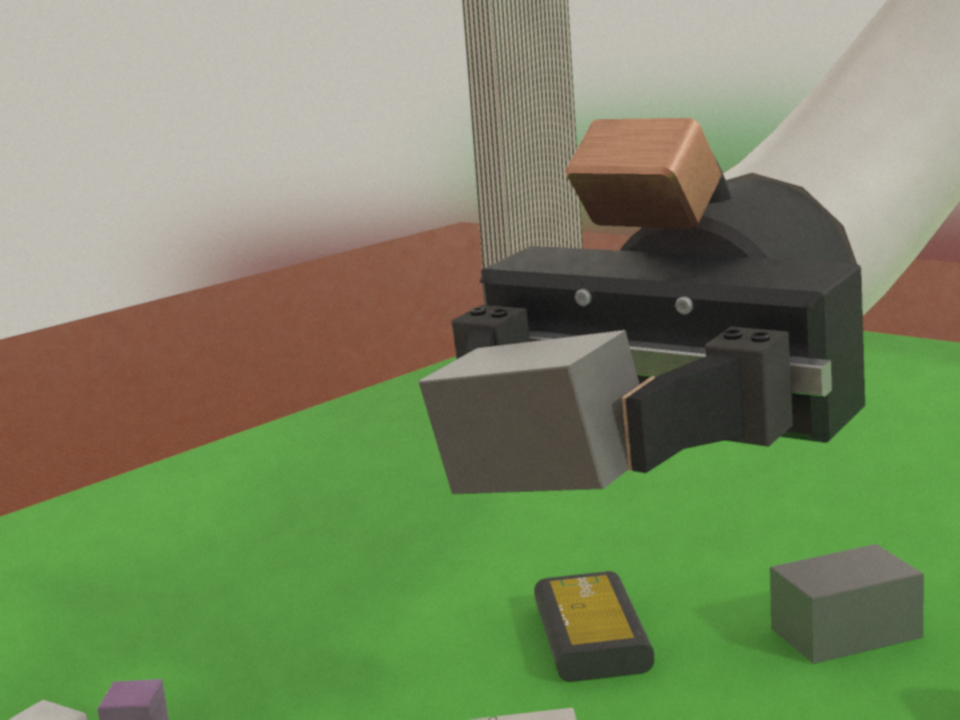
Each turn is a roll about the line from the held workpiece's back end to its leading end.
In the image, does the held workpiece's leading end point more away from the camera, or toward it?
Toward
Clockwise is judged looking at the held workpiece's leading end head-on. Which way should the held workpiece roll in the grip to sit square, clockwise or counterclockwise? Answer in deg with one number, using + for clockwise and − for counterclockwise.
11
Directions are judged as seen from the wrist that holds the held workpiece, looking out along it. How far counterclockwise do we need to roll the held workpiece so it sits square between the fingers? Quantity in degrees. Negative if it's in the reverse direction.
11
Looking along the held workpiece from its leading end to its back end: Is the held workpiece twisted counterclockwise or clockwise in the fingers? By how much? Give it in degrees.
Counterclockwise, 11°
